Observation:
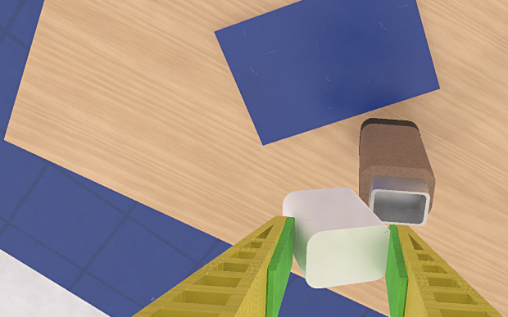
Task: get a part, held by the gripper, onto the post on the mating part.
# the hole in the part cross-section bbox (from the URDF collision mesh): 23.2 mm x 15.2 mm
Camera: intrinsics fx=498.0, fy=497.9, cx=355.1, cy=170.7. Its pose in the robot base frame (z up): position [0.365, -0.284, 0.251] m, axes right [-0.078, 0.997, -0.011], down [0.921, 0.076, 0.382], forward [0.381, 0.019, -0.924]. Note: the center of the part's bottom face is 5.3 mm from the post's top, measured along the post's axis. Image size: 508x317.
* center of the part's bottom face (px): [319, 213]
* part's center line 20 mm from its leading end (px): [336, 237]
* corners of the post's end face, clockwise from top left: [371, 188], [430, 193], [425, 226], [368, 222]
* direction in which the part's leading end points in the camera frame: [-0.35, -0.33, 0.88]
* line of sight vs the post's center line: 27°
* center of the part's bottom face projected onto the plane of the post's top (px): [320, 207]
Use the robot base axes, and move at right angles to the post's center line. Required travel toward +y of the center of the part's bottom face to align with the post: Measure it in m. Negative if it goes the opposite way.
0.0298
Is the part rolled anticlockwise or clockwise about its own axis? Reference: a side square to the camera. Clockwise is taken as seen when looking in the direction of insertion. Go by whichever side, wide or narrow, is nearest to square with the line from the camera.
clockwise
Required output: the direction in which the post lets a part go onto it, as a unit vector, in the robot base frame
[0.00, 0.00, -1.00]
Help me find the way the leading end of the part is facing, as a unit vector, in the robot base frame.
[0.06, -0.35, -0.93]
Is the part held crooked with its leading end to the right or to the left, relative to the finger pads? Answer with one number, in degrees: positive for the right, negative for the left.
-21
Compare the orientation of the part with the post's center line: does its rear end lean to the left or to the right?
right
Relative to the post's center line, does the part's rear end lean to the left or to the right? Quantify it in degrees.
right, 21°
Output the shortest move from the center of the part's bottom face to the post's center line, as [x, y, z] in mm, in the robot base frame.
[-2.2, 29.8, 0.0]
